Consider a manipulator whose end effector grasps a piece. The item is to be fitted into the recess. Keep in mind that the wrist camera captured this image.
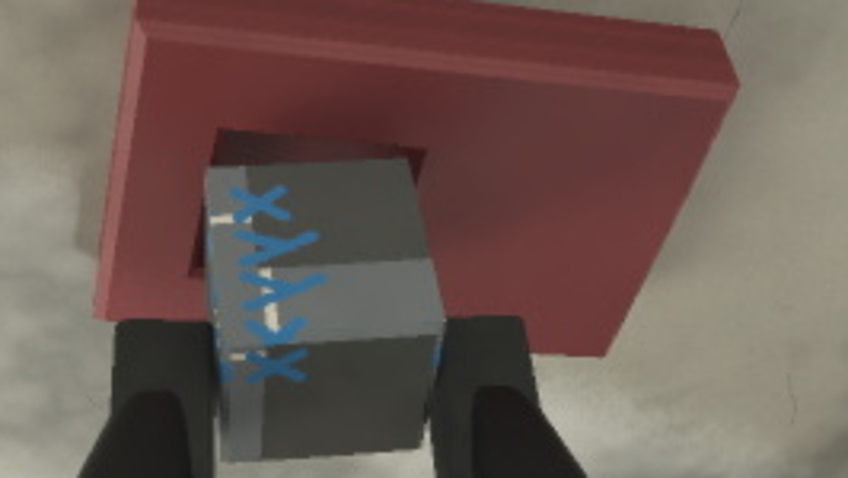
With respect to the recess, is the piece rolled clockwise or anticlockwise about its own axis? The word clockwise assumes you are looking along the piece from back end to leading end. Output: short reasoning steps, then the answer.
Across its leading end, its midline runs from (212, 231) to (389, 221)
Matched to the recess, that would run from (213, 222) to (387, 230)
So it's rolled about 8° anticlockwise
Answer: Anticlockwise
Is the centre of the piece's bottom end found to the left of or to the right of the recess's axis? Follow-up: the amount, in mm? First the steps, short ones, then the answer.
Leading end at (301, 226), recess at (308, 217)
Gap along the axis ≈ 3.4 mm
Pushed straight in, it lands at (300, 204)
Its miss has a component of 7.7 px to the left
Scale that way ≈ 9.13 px/mm
Offset = 7.7 / 9.13 = 0.8 mm
Answer: 0.8 mm left
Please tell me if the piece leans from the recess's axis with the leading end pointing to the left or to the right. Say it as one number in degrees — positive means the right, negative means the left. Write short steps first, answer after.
Leading end at (301, 226)
20 mm back along its center line: (324, 374)
If it were straight, that would be at (311, 373)
The difference has a component of 13.5 px to the right
At about 10.21 px/mm, that's 13.5 / 10.21 = 1.3 mm
Its back end leans asin(1.3 / 20) = 4° that way, so its leading end points to the left
Answer: -4
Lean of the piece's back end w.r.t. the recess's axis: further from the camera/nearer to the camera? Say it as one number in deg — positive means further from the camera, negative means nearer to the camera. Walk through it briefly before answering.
Leading end at (301, 226)
20 mm back along its center line: (324, 374)
If it were straight, that would be at (311, 373)
The difference has a component of 2.0 px further from the camera
At about 6.16 px/mm, that's 2.0 / 6.16 = 0.3 mm
Its back end leans asin(0.3 / 20) = 1° that way, so its leading end points nearer to the camera
Answer: 1
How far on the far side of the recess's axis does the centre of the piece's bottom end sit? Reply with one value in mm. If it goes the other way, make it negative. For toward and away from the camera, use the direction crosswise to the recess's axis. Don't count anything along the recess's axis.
-2.2
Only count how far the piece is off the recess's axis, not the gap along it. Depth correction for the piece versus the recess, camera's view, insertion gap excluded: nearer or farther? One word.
farther
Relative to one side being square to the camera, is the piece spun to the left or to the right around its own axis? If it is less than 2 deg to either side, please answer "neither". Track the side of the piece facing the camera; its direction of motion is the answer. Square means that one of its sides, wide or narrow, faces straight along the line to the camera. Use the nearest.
Right
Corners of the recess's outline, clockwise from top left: (225, 134), (429, 155), (383, 290), (196, 273)
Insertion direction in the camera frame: [-0.01, -0.61, 0.79]
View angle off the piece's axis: 48 deg
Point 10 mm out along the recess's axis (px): (313, 285)
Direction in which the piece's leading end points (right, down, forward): [-0.08, -0.62, 0.78]
